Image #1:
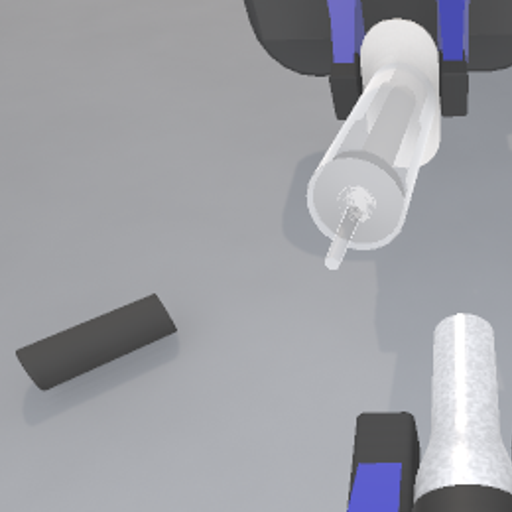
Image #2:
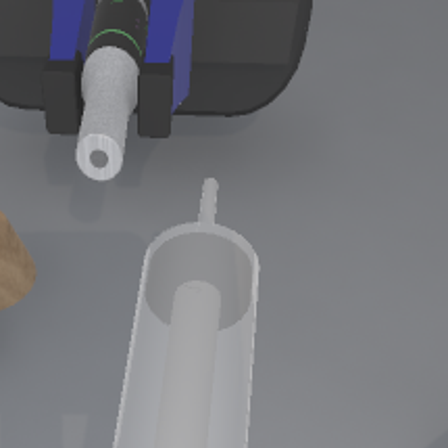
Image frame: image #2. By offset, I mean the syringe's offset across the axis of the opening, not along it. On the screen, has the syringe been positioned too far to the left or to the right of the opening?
It has been positioned too far to the right.

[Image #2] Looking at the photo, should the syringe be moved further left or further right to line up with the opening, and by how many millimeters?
Further left, 25.9 mm

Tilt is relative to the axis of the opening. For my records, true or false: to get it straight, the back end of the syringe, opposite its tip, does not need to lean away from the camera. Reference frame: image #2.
True

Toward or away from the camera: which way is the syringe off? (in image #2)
Toward the camera

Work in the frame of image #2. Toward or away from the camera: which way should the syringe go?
Away from the camera

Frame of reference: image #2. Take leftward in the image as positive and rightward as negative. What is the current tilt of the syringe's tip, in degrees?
-3.5°

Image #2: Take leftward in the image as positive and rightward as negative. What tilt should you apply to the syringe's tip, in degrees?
3.5°
